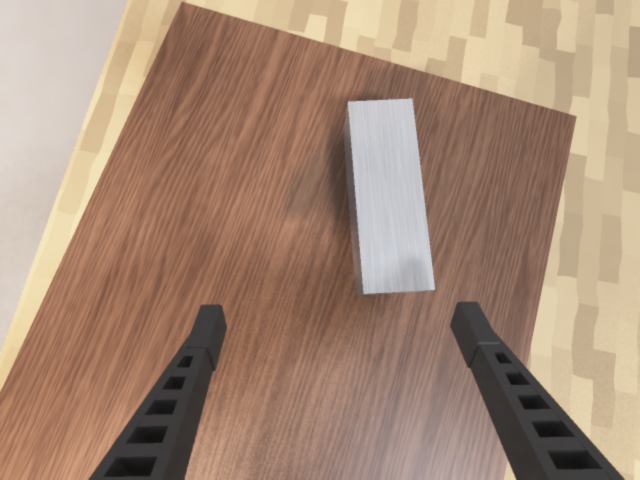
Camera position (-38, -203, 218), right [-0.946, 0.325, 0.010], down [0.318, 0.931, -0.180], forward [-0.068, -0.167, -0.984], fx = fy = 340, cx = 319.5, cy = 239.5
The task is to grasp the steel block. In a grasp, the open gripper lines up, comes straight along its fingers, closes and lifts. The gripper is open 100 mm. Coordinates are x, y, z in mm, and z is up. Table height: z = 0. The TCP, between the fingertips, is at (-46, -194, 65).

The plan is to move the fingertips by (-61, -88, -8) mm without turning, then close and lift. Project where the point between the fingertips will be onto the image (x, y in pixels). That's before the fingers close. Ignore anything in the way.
(393, 110)

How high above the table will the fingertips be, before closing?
57 mm

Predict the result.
The fingers miss it, and close on air.

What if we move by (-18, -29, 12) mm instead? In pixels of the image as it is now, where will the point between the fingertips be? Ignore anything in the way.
(358, 235)

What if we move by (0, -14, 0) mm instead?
(328, 285)

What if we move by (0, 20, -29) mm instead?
(348, 350)

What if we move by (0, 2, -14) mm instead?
(339, 317)

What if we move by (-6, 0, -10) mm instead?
(350, 310)
